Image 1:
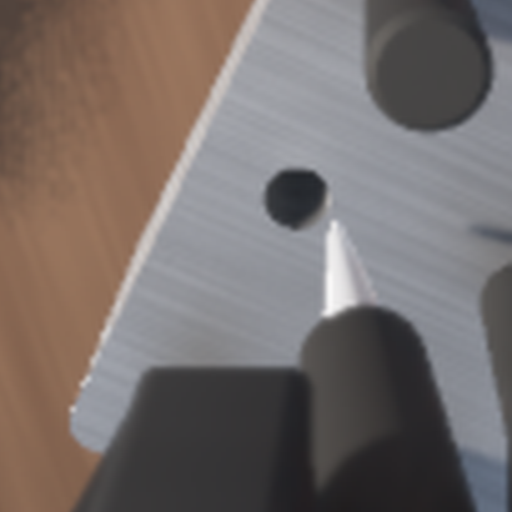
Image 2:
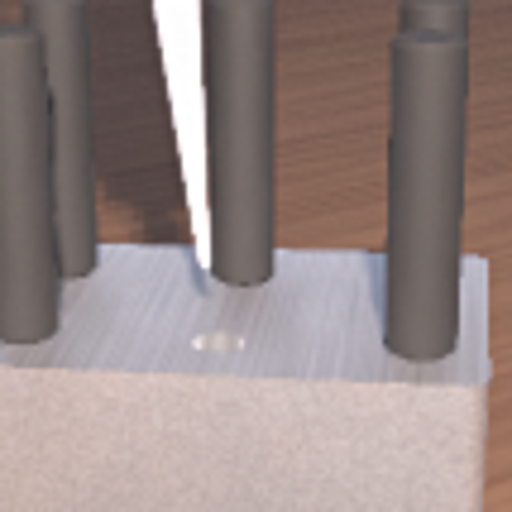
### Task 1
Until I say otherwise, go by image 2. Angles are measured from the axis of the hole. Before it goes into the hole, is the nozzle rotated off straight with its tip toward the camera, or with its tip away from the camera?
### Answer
It's rotated with its tip toward the camera.
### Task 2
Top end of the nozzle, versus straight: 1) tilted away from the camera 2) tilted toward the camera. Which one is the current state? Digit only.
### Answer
1
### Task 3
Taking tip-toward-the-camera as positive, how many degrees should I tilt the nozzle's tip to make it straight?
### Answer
-2 degrees
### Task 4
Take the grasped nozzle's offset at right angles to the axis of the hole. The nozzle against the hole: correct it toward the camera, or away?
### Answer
toward the camera
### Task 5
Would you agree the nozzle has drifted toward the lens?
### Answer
No
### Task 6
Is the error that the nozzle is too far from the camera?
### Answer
Yes
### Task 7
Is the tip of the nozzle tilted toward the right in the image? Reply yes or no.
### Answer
yes
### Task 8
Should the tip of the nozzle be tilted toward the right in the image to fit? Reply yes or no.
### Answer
no
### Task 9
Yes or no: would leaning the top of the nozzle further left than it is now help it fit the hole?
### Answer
no
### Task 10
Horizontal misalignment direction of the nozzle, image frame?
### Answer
left
